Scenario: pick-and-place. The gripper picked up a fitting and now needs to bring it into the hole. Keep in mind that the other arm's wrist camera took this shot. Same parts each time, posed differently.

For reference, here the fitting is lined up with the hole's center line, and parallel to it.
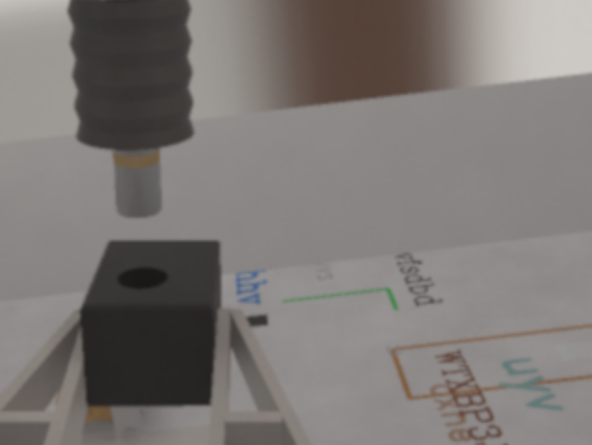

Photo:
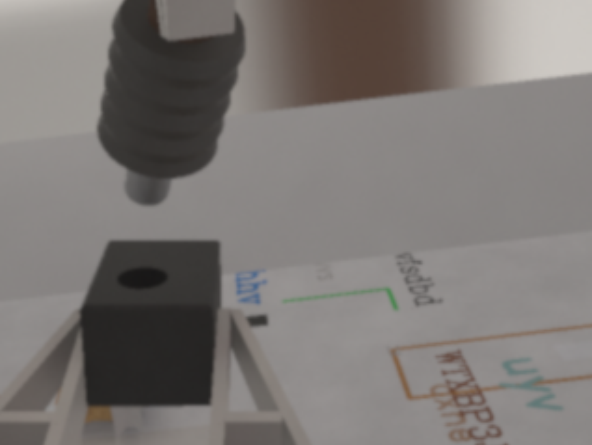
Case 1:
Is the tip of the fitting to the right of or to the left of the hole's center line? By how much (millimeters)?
1.1 mm right
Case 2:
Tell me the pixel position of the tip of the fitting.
(146, 189)
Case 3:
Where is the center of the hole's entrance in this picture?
(142, 277)
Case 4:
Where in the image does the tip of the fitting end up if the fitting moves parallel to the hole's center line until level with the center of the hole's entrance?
(150, 273)
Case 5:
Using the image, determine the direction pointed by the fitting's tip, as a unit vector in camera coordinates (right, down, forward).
[-0.23, 0.67, 0.70]

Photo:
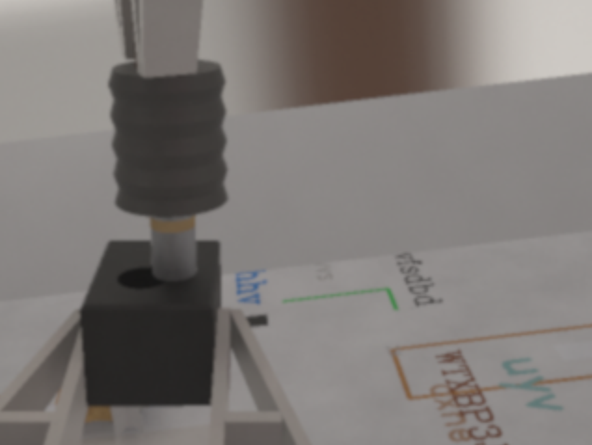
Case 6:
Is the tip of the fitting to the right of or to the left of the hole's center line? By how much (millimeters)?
4.8 mm right
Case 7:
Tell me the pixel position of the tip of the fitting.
(174, 272)
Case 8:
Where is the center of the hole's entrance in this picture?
(142, 277)
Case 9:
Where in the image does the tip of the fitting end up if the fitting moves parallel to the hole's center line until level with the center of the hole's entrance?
(174, 274)
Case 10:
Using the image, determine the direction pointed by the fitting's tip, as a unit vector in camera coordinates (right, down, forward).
[0.01, 0.96, 0.27]

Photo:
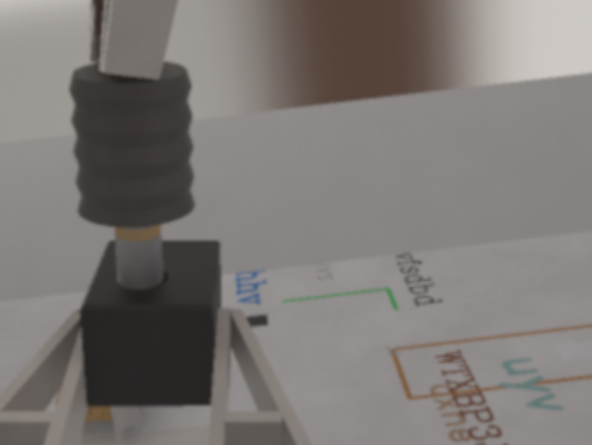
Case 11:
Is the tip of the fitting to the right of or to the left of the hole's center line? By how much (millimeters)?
0.3 mm left
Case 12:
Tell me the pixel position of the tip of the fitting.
(140, 280)
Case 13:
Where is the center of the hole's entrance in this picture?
(142, 277)
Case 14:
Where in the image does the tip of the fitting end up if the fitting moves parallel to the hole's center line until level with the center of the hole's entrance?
(140, 284)
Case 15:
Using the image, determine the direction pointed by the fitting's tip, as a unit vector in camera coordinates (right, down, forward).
[0.00, 0.95, 0.31]

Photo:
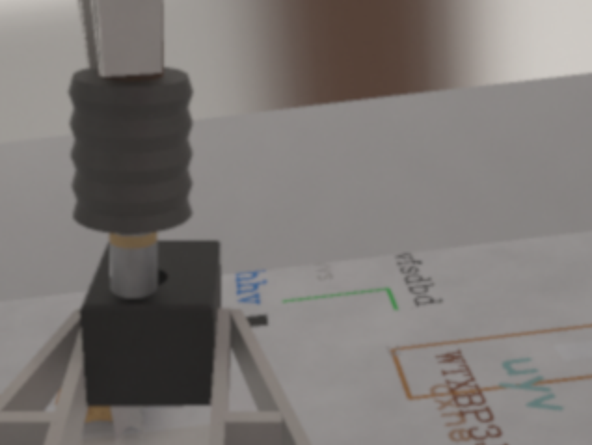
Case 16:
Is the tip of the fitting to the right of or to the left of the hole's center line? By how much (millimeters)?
1.3 mm left
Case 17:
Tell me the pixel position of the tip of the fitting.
(134, 288)
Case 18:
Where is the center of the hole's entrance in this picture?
(142, 277)
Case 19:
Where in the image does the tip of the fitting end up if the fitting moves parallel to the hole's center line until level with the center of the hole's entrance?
(134, 292)
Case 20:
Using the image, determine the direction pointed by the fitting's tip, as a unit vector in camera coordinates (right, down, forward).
[-0.03, 0.95, 0.30]

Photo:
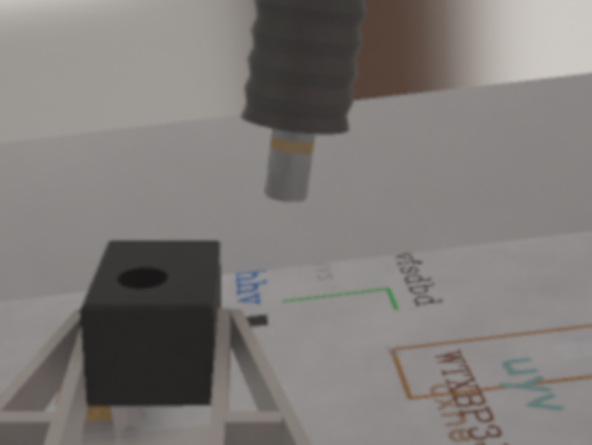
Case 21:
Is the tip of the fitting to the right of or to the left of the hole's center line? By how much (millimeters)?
21.7 mm right
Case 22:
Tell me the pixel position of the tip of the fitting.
(285, 196)
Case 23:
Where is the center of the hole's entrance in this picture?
(142, 277)
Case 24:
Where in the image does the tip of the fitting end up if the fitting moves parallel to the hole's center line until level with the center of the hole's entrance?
(284, 256)
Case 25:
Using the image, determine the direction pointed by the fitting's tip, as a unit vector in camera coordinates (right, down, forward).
[-0.12, 0.97, 0.23]

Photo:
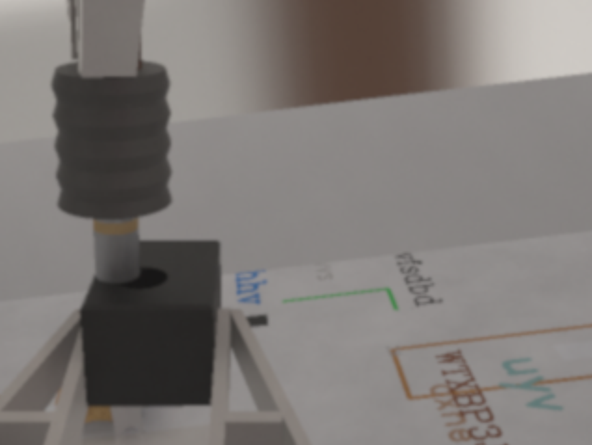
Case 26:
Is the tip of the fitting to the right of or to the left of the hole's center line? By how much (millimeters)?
3.6 mm left
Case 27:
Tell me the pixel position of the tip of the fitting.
(117, 274)
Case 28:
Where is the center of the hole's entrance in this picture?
(142, 277)
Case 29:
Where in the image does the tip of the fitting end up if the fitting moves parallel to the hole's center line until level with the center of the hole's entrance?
(117, 276)
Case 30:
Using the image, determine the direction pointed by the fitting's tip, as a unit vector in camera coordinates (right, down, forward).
[-0.01, 0.96, 0.28]

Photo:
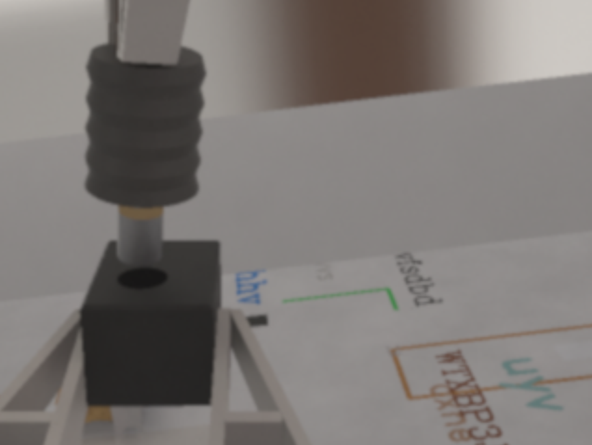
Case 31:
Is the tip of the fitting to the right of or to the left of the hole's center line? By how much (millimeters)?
0.3 mm left
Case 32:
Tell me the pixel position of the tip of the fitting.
(139, 256)
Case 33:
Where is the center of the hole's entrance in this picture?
(142, 277)
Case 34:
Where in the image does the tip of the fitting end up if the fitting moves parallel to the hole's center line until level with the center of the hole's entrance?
(140, 272)
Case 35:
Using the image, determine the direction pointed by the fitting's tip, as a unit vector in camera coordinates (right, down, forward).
[-0.08, 0.93, 0.36]
